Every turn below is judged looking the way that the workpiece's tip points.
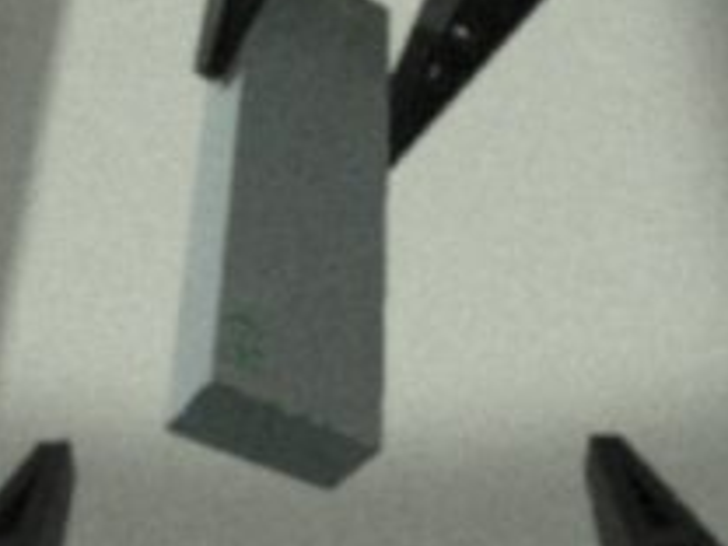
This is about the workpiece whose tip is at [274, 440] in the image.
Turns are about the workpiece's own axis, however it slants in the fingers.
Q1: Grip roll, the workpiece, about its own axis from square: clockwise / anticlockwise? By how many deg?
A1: Clockwise, 9°

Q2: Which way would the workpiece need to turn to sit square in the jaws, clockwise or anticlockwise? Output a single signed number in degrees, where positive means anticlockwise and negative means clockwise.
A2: 9
